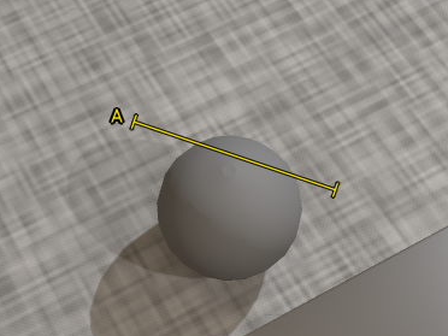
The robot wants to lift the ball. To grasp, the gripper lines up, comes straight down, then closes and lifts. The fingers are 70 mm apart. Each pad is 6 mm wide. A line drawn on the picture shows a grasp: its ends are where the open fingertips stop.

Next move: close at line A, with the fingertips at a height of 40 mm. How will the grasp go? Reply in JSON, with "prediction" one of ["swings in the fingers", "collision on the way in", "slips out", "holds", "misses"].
{"prediction": "slips out"}
